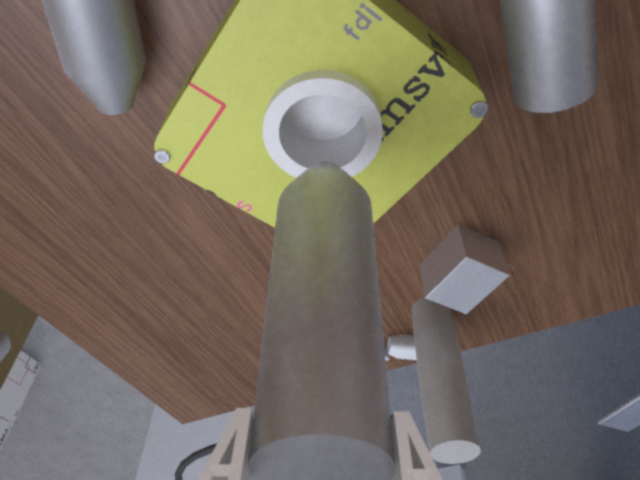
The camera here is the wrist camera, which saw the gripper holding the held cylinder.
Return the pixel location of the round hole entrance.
(322, 134)

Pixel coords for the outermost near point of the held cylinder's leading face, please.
(325, 161)

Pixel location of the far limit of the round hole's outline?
(321, 170)

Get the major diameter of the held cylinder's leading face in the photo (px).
39

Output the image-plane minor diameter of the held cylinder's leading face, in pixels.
32

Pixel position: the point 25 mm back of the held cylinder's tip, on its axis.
(324, 225)

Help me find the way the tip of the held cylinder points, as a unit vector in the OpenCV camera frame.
[0.02, -0.68, 0.73]

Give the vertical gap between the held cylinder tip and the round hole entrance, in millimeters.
27.2

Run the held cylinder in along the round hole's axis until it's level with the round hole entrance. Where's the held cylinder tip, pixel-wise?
(325, 134)

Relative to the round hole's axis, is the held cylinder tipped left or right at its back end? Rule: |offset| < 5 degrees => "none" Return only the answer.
none

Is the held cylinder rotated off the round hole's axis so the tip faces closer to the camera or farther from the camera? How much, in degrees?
0.3 degrees farther

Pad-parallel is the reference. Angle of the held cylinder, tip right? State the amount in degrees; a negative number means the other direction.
-0.3
